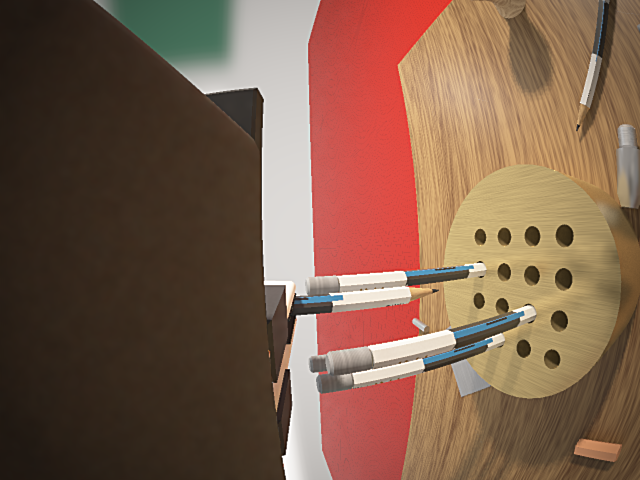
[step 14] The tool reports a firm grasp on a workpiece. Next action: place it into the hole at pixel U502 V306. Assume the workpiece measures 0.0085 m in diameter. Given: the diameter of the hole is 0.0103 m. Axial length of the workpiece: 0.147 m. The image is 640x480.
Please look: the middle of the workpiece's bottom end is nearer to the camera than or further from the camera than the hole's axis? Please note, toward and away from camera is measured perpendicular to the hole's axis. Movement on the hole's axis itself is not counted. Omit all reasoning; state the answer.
Further

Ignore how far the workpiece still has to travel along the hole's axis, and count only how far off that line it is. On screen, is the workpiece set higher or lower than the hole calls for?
higher

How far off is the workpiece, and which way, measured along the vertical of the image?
16 mm toward the top
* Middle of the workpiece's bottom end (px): (438,290)
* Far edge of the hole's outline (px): (495,308)
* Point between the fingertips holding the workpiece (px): (272,302)
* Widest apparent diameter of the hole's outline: 18 px
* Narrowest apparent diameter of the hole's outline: 13 px
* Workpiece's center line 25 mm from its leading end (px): (395,296)
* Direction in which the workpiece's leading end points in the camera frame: [0.98, -0.03, 0.21]
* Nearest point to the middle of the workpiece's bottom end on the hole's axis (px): (448,320)
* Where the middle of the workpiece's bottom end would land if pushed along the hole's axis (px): (491,281)
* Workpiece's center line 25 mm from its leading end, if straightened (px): (395,296)
